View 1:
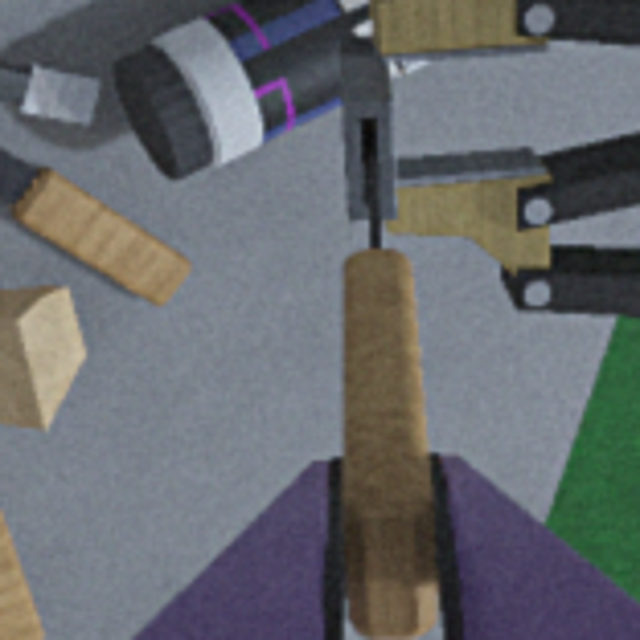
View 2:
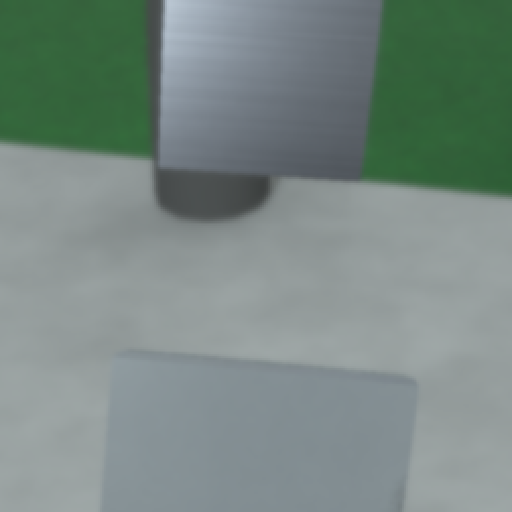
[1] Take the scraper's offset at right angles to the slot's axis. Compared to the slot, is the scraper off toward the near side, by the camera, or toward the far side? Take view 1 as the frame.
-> Toward the far side, 1.7 mm.

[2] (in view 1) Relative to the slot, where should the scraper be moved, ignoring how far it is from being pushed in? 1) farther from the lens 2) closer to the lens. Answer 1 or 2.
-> 2
